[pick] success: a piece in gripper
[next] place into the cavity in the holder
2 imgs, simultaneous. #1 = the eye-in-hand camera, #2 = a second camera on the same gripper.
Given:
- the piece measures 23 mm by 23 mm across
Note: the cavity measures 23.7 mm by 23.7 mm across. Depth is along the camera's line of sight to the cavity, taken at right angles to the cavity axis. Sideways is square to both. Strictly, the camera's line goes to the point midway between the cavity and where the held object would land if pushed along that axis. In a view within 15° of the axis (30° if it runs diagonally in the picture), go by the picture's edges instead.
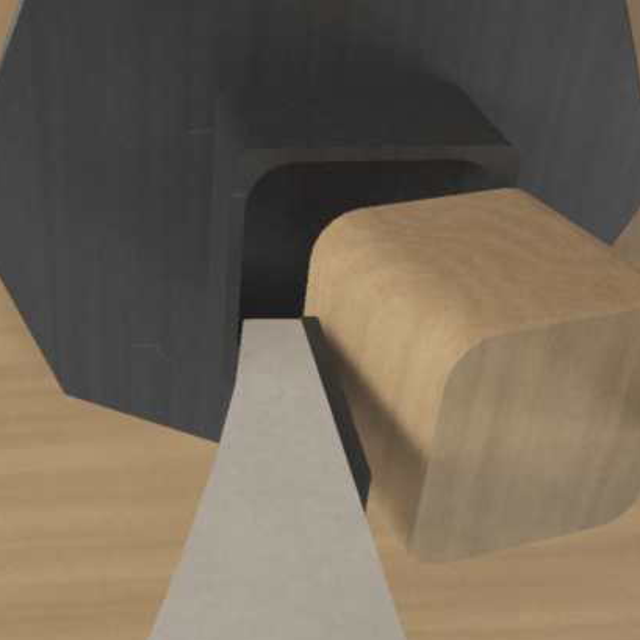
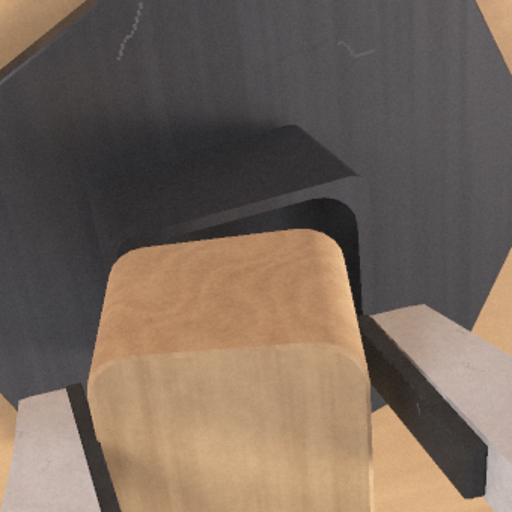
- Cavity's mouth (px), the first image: (362, 273)
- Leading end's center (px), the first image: (411, 307)
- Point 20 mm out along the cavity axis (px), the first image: (415, 394)
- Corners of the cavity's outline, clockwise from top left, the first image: (247, 162), (506, 158), (464, 372), (235, 375)
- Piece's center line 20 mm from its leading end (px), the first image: (547, 434)
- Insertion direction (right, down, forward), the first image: [0.00, -0.51, 0.86]
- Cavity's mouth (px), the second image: (252, 312)
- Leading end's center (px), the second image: (228, 331)
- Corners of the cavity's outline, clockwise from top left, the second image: (128, 249), (355, 187), (365, 370), (163, 419)
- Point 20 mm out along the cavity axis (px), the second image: (323, 416)
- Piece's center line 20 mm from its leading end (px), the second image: (229, 452)
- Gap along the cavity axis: 4.4 mm
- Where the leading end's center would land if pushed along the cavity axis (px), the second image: (216, 311)
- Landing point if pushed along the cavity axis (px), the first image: (400, 284)
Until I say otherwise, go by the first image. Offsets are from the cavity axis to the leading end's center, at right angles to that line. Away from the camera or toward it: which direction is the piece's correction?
Toward the camera.
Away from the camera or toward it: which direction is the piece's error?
Away from the camera.
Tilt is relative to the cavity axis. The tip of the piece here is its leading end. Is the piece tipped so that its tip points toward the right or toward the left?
Its tip points toward the left.
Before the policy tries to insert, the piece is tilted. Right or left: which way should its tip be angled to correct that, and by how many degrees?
Right, 15 degrees
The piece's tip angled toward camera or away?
toward
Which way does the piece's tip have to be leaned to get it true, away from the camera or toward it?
Away
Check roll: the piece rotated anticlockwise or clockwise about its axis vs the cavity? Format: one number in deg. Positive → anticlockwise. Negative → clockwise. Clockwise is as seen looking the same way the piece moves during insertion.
-1
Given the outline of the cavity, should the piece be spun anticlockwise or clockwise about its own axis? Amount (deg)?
Anticlockwise, 1°
